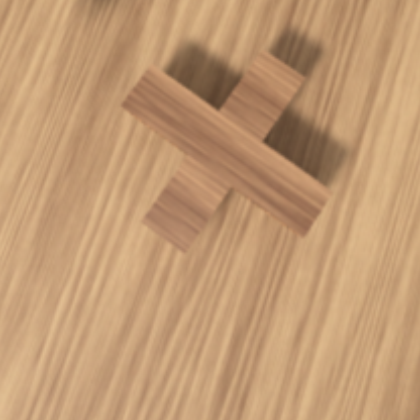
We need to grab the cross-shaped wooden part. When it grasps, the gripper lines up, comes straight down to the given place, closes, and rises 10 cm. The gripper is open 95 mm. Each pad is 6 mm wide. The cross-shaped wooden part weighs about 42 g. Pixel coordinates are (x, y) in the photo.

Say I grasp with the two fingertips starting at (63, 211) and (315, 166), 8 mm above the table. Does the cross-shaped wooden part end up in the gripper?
Yes
